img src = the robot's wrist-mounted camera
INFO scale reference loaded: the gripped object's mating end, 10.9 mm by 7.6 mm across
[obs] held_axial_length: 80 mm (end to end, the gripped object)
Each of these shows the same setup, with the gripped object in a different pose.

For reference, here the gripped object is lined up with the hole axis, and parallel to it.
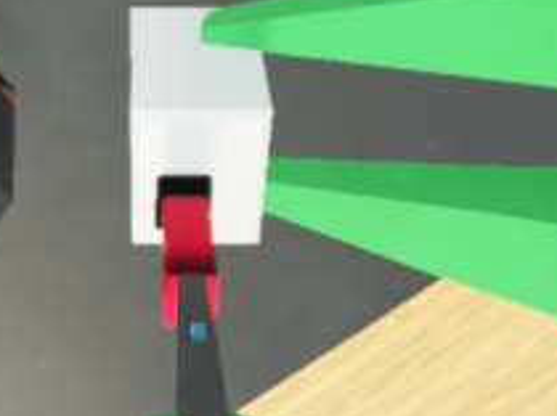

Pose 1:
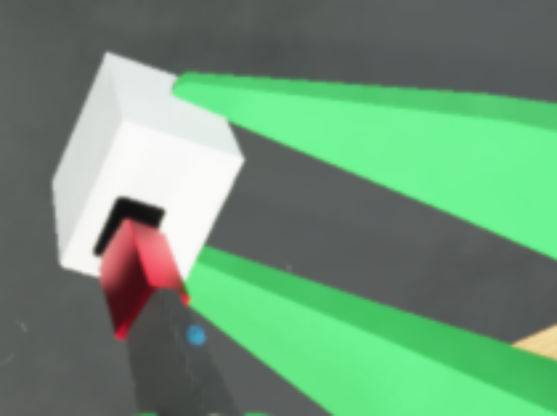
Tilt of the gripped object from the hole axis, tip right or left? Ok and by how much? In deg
4° left
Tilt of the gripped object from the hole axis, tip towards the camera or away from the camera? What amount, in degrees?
6° towards
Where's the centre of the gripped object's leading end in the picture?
[129, 242]
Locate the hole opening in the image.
[129, 232]
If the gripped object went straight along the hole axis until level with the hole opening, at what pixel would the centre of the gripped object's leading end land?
[126, 232]
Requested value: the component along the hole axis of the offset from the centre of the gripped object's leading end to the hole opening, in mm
3.2
